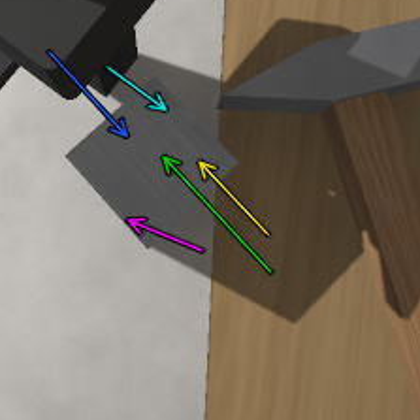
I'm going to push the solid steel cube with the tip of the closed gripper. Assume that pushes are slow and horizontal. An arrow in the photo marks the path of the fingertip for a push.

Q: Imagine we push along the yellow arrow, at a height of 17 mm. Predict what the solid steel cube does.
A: It slides, and turns counterclockwise by about 20° (seen from above).
